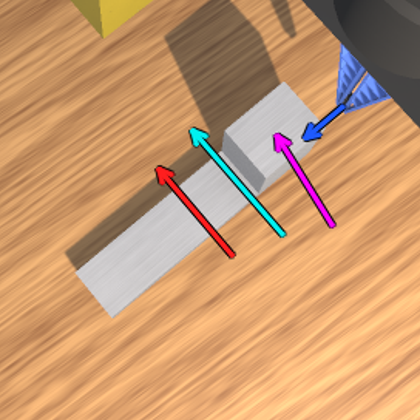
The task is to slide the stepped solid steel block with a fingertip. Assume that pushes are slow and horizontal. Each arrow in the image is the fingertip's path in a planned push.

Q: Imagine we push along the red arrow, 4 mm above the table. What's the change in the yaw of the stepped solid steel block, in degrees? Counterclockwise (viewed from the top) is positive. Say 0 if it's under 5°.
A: -45
